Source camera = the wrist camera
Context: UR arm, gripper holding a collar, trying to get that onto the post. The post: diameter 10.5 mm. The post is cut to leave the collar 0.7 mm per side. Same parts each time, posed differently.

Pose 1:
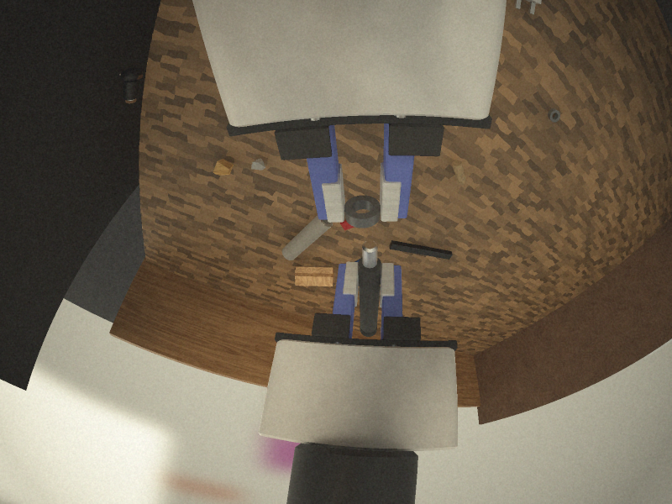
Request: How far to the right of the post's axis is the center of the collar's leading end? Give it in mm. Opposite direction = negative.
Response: -4.2
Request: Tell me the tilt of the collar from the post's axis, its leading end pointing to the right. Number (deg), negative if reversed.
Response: 1
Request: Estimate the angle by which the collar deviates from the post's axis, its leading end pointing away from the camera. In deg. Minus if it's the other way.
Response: 2
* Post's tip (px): (369, 244)
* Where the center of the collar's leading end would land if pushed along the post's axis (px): (363, 244)
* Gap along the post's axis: 25.0 mm

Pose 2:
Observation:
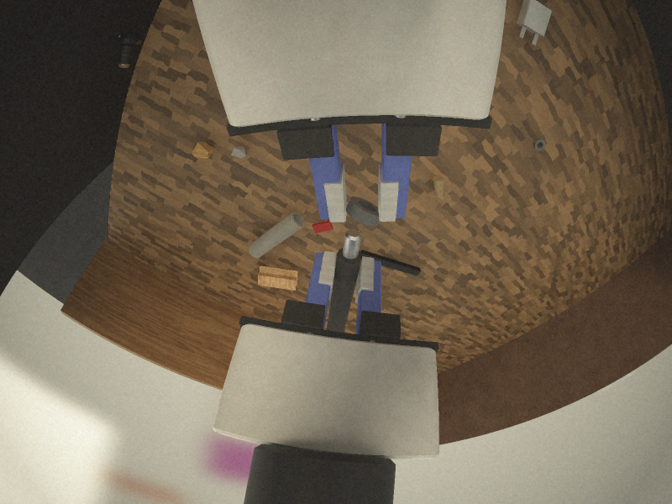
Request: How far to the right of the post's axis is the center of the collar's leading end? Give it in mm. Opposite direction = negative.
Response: 2.5
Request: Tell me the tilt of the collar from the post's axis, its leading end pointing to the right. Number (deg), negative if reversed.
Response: -16
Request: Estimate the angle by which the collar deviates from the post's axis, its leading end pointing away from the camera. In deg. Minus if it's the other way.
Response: -17
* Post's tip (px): (353, 232)
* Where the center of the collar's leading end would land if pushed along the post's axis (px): (357, 233)
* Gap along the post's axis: 13.2 mm

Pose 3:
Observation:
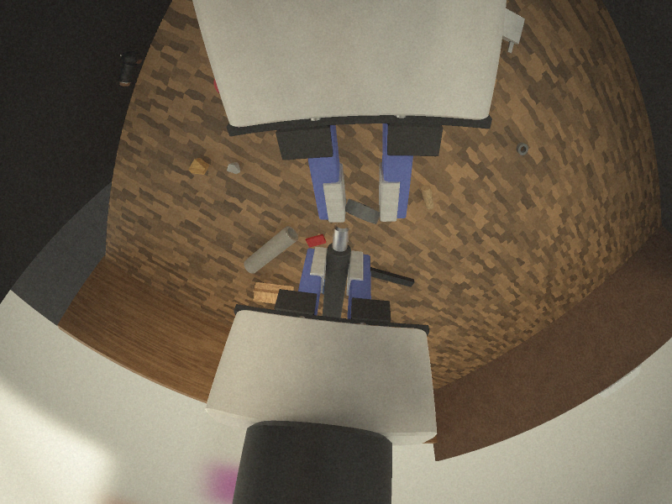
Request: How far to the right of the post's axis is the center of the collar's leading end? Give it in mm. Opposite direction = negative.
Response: 10.4
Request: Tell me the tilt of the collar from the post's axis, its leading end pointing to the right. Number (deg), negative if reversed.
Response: -15
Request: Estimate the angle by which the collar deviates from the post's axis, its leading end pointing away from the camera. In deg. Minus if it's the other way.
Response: -27
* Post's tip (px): (342, 225)
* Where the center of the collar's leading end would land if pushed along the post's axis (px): (356, 239)
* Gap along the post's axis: 16.8 mm

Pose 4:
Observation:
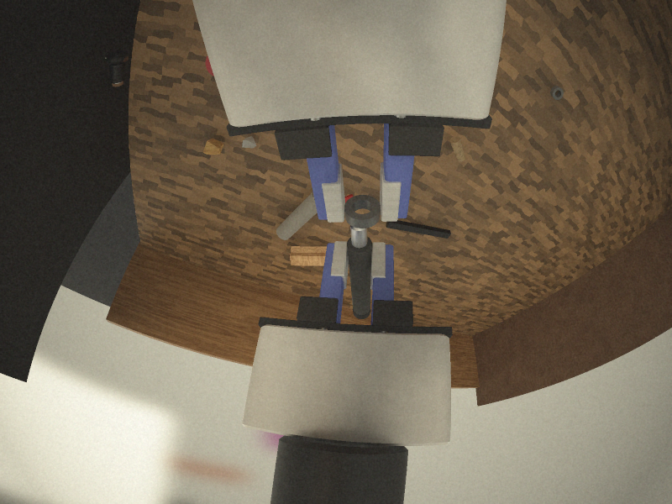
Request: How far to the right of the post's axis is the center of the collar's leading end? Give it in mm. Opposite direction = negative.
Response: 2.6
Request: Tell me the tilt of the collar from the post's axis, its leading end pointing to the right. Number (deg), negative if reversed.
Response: 0
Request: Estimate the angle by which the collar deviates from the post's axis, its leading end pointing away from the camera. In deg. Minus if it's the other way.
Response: 0
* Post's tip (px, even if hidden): (358, 222)
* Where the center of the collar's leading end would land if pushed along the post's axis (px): (362, 222)
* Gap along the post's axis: 6.2 mm

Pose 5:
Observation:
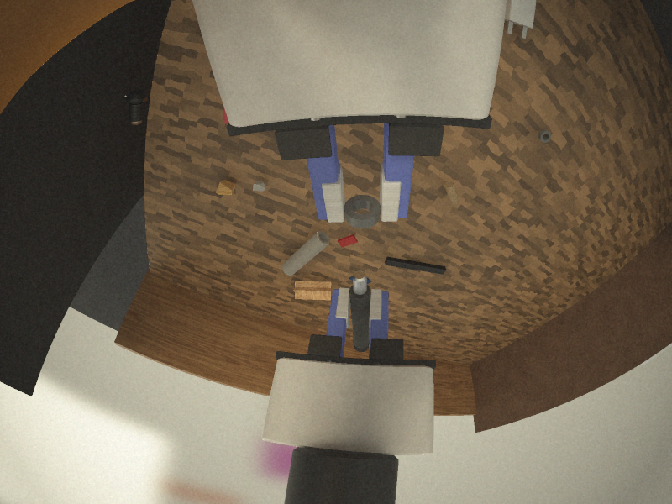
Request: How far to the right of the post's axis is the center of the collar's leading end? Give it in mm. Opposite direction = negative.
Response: 3.2
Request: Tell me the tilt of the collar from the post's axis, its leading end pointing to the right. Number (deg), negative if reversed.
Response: 0
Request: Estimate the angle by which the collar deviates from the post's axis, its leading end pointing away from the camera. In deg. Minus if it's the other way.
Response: 6
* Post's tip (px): (359, 275)
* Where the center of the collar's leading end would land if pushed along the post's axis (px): (363, 274)
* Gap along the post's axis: 56.0 mm

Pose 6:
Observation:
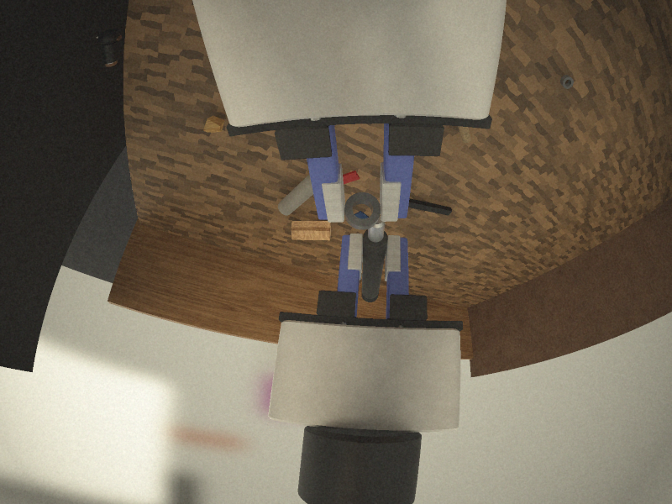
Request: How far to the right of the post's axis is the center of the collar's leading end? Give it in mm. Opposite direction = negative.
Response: -9.3
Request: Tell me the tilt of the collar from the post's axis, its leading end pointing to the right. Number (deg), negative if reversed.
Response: -5
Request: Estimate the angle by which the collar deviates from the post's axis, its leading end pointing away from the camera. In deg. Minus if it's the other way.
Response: 19
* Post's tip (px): (376, 219)
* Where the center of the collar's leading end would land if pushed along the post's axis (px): (361, 219)
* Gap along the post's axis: 6.5 mm

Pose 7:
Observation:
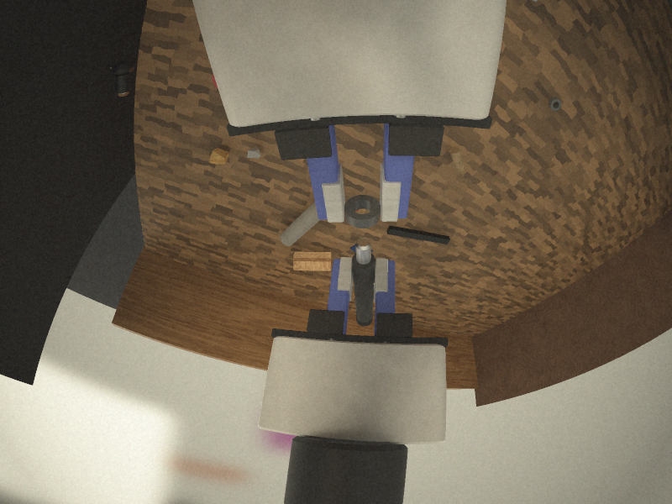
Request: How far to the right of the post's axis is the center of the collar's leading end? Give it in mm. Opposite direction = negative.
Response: 0.0
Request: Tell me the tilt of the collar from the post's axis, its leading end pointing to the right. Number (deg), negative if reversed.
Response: 0
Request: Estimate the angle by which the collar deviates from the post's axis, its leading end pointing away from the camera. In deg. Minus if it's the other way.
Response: 0
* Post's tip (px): (363, 242)
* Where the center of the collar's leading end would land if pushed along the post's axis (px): (363, 242)
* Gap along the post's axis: 25.1 mm

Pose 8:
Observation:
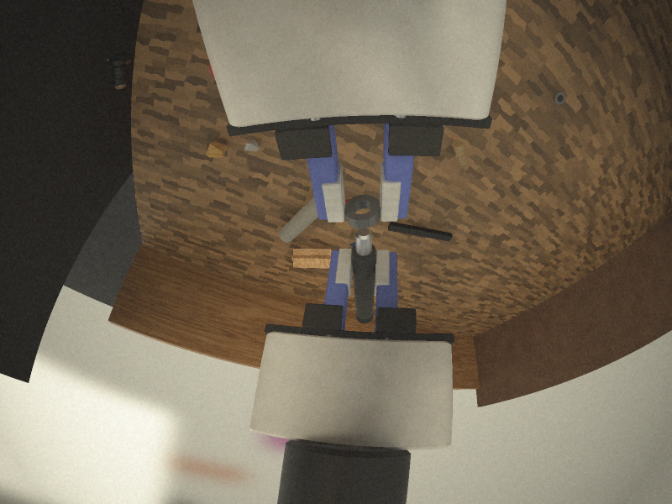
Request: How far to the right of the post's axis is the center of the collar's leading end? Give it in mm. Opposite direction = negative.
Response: 0.4
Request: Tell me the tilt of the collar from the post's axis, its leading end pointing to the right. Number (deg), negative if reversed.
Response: 7
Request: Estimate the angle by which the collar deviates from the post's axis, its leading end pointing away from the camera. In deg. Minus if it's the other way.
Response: 1
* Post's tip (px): (363, 231)
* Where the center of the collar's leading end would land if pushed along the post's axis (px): (363, 228)
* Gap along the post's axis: 11.7 mm
